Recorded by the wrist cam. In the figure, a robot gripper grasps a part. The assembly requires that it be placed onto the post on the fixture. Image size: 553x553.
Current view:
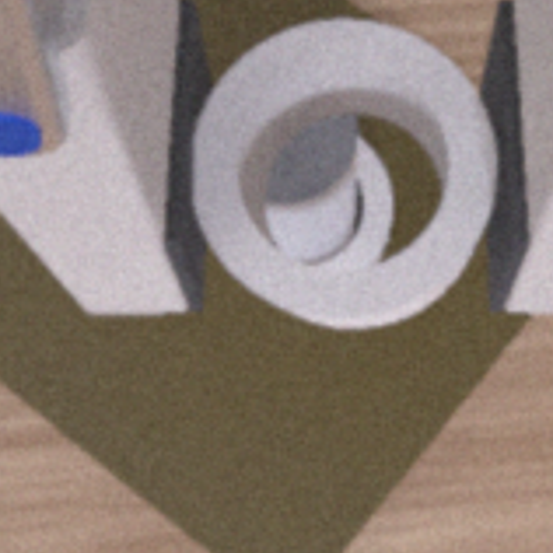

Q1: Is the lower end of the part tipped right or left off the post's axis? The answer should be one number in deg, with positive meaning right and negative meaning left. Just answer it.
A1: 3
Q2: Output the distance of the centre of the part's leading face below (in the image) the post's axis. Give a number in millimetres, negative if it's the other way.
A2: 7.1
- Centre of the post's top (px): (284, 132)
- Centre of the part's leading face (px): (353, 199)
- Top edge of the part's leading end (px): (353, 76)
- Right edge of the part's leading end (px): (482, 199)
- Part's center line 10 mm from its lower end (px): (347, 182)
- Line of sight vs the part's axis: 9°
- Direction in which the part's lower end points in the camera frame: [0.06, -0.07, 1.00]
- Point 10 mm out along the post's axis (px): (278, 108)
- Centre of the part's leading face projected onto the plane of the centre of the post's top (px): (353, 202)
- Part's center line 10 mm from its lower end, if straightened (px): (354, 180)
